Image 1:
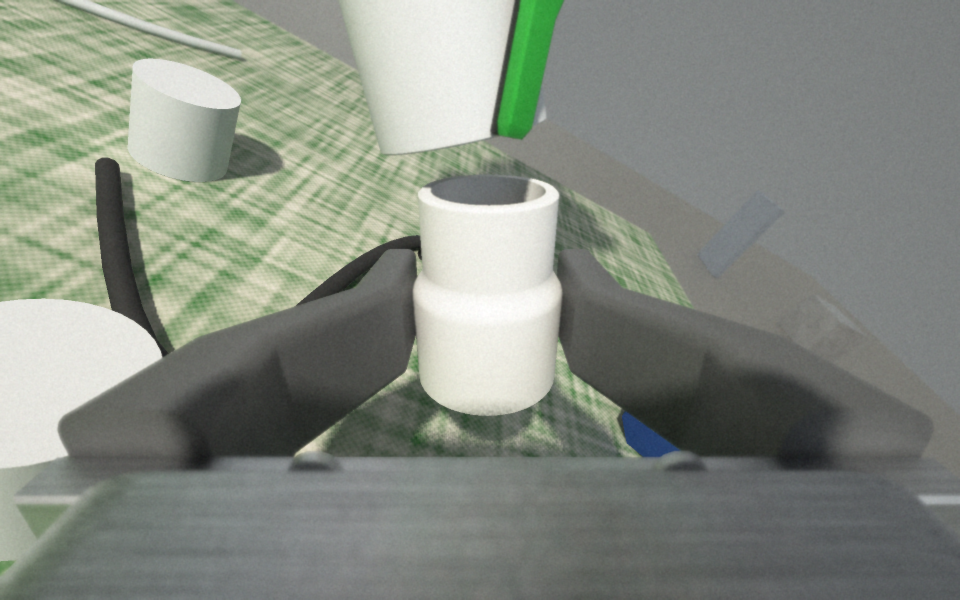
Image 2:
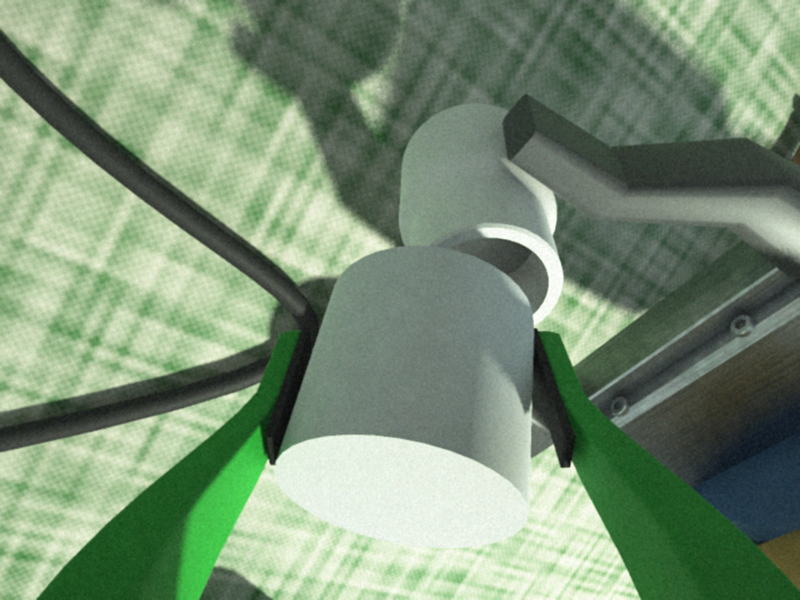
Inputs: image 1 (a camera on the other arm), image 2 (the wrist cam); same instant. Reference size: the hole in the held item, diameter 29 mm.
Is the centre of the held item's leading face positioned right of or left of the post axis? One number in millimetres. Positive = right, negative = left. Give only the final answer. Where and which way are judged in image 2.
-9.8
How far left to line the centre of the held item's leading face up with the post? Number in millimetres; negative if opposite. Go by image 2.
-9.8
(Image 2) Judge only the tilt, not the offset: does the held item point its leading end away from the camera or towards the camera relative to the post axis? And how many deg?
7° towards
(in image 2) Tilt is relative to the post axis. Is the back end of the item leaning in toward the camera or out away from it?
away
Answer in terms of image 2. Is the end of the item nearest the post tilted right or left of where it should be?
right
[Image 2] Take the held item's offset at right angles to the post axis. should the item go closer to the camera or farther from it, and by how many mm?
farther from the camera, 1.8 mm
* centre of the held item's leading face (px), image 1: x=463, y=135
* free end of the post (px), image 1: x=488, y=189
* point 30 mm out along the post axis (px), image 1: x=489, y=7
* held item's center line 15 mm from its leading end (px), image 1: x=446, y=53
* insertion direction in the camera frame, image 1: [0.00, 0.88, 0.47]
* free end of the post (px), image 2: x=485, y=289
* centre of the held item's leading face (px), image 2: x=430, y=318
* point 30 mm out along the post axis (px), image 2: x=502, y=425
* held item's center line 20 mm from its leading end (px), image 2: x=411, y=423
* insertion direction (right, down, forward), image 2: [0.03, -0.66, 0.75]
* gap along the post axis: 8.9 mm
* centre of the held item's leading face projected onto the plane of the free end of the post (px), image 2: x=430, y=285
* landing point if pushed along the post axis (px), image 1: x=463, y=179
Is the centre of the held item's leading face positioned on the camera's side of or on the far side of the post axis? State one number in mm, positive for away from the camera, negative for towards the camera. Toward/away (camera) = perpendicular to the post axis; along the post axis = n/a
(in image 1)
+8.6
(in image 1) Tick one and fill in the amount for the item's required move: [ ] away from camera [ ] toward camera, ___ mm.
Toward camera, 8.6 mm
